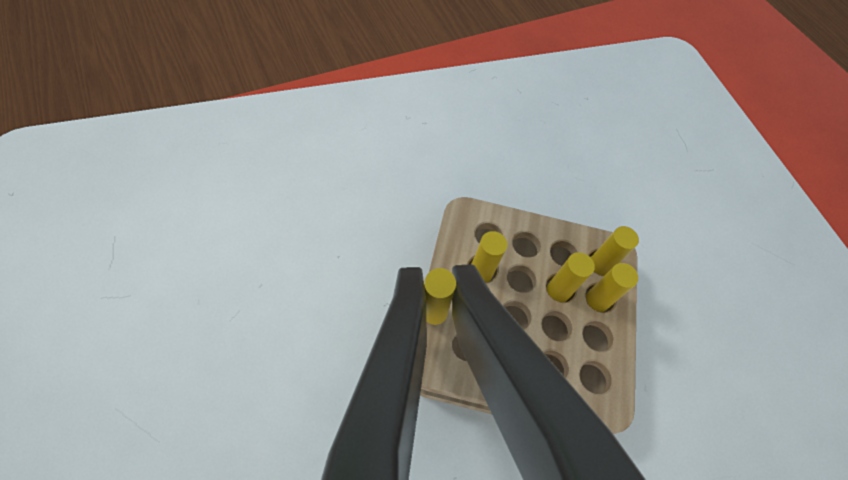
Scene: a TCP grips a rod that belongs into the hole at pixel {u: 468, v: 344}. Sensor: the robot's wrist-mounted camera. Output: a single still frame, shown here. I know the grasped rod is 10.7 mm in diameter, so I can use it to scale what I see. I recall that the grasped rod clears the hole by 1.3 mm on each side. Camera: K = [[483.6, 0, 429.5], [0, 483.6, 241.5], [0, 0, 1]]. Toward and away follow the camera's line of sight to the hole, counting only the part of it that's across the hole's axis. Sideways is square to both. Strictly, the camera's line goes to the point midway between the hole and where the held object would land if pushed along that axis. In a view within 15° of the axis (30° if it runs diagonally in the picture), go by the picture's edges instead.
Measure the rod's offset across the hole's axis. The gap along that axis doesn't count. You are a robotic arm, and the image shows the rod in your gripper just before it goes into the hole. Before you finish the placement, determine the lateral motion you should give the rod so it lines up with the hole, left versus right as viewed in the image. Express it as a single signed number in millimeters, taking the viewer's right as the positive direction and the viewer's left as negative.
+17.6 mm

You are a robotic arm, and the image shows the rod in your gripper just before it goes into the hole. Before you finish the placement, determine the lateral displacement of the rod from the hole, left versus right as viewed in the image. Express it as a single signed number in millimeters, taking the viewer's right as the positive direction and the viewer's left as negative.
-17.6 mm

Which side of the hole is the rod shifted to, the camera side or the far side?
The far side, 6.0 mm.

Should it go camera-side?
Yes.

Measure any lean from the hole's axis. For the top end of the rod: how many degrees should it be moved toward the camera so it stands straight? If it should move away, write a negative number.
-5.8°

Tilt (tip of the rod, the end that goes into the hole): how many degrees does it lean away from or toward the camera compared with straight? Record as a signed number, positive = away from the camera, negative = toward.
5.8°

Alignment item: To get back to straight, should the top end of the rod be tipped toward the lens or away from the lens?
The top end should be tipped 5.8° away from the lens.
